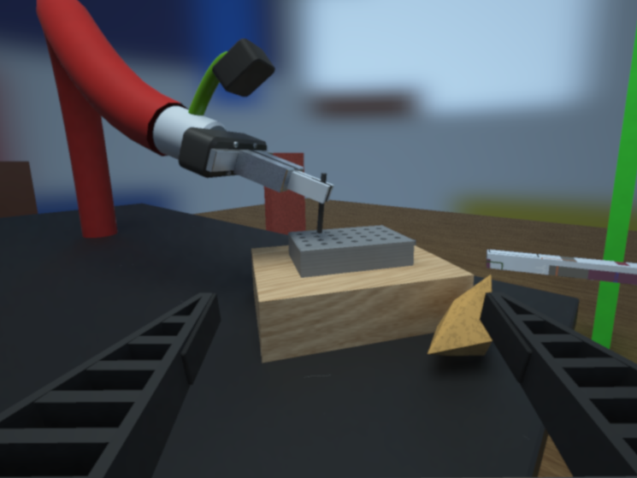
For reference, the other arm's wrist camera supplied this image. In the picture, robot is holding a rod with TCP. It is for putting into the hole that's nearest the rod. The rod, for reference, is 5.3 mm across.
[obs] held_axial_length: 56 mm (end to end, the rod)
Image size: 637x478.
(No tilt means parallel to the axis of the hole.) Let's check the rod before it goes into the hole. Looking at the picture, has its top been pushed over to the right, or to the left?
Right

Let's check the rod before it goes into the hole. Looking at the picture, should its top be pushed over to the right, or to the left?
Left

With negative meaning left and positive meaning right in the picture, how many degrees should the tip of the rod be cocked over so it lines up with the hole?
5°
